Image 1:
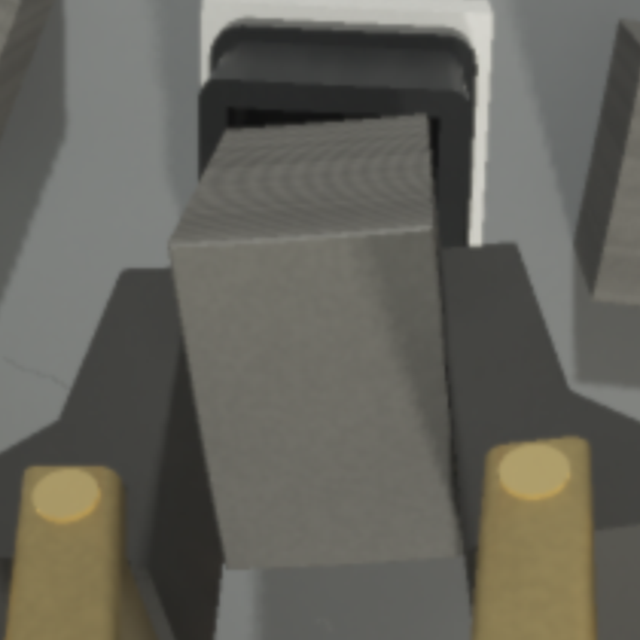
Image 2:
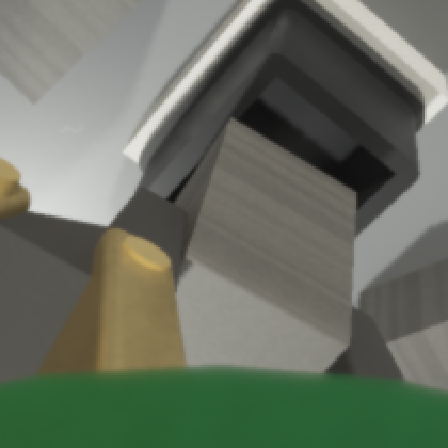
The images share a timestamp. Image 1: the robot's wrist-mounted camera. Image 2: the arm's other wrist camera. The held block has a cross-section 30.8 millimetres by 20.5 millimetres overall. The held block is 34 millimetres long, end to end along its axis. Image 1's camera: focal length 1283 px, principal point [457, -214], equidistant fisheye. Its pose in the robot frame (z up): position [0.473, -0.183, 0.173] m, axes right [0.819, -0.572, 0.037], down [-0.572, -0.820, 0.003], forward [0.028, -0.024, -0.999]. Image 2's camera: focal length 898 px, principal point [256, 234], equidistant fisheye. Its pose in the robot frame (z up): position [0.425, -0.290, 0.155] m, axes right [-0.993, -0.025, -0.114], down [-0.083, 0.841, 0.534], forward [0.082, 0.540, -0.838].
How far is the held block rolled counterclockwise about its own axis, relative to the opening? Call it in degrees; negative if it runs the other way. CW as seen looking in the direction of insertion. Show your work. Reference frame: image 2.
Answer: Across its leading end, its midline runs from [177, 197] to [297, 266]
Matched to the opening, that would run from [182, 190] to [291, 271]
So it's rolled about 8° counterclockwise
Answer: 8
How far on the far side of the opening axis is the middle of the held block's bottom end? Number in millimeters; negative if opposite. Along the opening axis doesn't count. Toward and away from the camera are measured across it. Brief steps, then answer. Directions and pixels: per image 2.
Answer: Image 2: leading end at [238, 232], opening at [265, 199]
Image 1: leading end at [342, 261], opening at [329, 256]
Let g be the gap along the axis, d the offset away from image 2's camera, and s the offset to the right in image 2
s ≈ -2.9 mm
In image 2 it looks 5.5 mm out along the axis: 0.51 g + 0.86 d + 0.02 s = 5.5
In image 1 it looks 0.3 mm out along the axis: 0.37 g - 0.76 d + 0.54 s = 0.3
Solving: g = 8.3 mm, d = 1.6 mm
Answer: 1.6
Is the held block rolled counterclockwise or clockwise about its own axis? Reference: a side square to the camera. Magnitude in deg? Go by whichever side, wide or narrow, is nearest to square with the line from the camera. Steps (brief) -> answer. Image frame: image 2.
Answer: Across its leading end, its midline runs from [177, 197] to [297, 266]
Square to the camera, that would run from [170, 215] to [306, 248]
So it's rolled about 19° clockwise
Answer: clockwise, 19°
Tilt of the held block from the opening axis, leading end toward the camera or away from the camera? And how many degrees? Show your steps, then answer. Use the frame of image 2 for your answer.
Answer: If it were straight, the held block would be seen about 33° from end-on
It's seen about 33° from end-on
Its tail end leans 33 - 33 = 0°
Answer: 0°
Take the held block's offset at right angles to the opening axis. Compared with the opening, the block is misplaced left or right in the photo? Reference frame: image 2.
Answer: Left
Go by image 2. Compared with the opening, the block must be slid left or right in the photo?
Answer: Right
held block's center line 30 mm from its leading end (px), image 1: [325, 390]
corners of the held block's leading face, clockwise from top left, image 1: [226, 129], [426, 113], [454, 382], [265, 396]
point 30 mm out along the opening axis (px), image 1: [310, 374]
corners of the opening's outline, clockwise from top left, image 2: [276, 76], [396, 173], [255, 305], [143, 223]
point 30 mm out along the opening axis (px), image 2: [240, 319]
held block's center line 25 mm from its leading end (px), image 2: [211, 340]
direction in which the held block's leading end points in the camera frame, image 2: [0.11, -0.53, 0.84]
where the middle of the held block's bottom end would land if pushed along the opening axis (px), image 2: [245, 203]
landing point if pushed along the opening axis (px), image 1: [346, 234]
